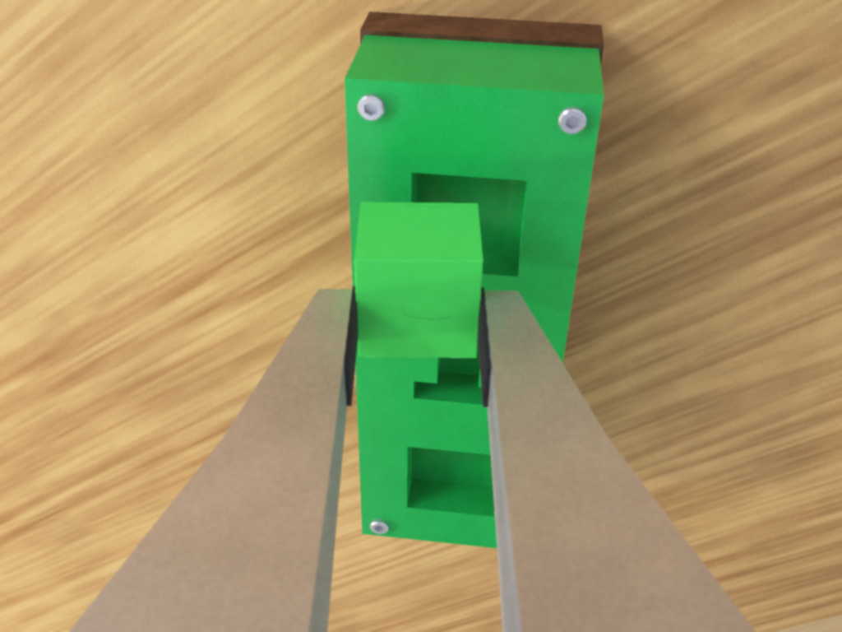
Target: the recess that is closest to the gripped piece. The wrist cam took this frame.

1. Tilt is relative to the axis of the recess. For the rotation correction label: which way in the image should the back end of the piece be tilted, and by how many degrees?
Left, 7°
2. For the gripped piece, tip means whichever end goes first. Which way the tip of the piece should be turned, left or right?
It should be turned to the right.
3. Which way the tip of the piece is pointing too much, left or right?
It points too much to the left.
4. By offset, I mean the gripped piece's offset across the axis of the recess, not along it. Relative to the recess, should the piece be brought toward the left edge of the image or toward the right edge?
It should be brought toward the right edge.
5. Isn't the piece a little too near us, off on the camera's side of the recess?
No
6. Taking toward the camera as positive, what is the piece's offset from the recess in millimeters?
-1.4 mm
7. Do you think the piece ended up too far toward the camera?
No
